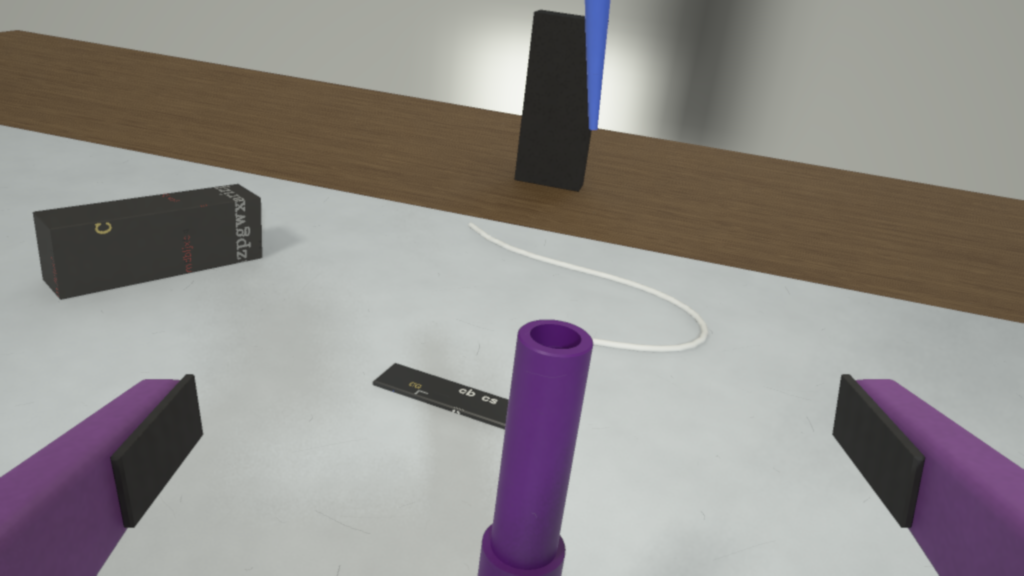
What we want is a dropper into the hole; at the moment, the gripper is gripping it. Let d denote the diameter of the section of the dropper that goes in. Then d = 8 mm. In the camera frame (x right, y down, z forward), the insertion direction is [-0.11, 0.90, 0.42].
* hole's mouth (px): (555, 336)
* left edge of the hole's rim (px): (530, 332)
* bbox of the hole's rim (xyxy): [529, 323, 581, 349]
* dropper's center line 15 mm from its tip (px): (596, 47)
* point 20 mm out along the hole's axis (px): (569, 244)
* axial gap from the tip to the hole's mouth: 42.1 mm
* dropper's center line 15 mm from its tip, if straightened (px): (606, 43)
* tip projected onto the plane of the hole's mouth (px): (562, 330)
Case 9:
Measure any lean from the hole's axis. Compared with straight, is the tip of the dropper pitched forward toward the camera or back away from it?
The tip is pitched back away from the camera.
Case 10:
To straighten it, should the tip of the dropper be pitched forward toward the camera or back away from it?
The tip should be pitched forward toward the camera.
